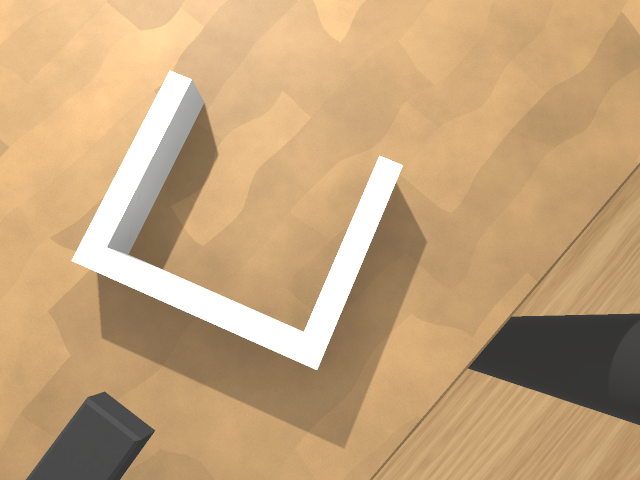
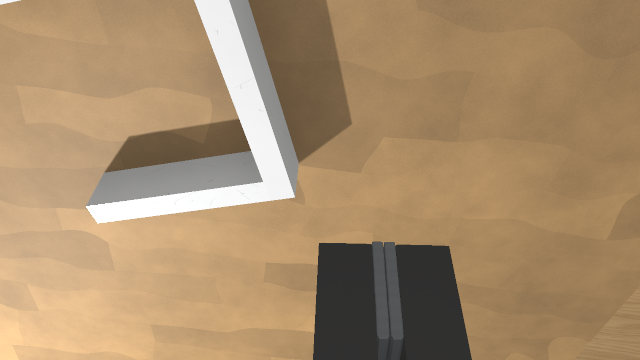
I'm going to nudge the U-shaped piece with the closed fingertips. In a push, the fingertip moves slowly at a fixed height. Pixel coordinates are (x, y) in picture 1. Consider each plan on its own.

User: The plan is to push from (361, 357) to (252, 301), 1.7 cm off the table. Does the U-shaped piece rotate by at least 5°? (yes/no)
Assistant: yes

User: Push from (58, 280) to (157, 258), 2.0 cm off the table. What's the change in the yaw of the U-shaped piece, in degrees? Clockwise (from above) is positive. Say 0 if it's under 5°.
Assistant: 14

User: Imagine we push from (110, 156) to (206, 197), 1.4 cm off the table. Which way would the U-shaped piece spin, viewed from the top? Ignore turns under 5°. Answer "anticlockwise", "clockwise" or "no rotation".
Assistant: clockwise

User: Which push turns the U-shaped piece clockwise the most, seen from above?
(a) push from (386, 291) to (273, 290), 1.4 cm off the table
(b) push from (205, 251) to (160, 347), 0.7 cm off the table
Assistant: (a)

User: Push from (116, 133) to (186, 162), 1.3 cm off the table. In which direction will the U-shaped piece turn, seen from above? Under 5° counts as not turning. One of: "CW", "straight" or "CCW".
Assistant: CW

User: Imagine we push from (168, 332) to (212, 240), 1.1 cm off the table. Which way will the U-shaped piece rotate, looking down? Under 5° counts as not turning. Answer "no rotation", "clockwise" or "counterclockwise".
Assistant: clockwise
